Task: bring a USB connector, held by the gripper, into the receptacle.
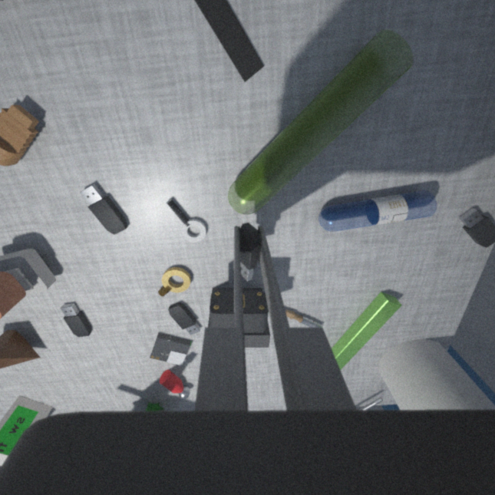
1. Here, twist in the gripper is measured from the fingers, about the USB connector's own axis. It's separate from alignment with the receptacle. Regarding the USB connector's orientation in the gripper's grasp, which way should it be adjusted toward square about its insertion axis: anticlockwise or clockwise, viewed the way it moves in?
Clockwise
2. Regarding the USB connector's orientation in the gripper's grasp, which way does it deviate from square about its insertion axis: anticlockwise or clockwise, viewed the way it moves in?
Anticlockwise
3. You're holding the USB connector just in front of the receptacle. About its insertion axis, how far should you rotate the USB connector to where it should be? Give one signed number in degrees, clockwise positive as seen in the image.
+29°
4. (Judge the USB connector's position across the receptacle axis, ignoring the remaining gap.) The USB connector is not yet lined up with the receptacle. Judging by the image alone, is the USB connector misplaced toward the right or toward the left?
Toward the right
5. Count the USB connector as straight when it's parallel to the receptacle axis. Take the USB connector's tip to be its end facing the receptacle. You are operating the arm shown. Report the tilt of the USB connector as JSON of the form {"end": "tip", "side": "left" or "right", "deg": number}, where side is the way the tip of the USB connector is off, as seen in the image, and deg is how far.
{"end": "tip", "side": "left", "deg": 2}
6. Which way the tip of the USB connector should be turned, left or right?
It should be turned to the right.
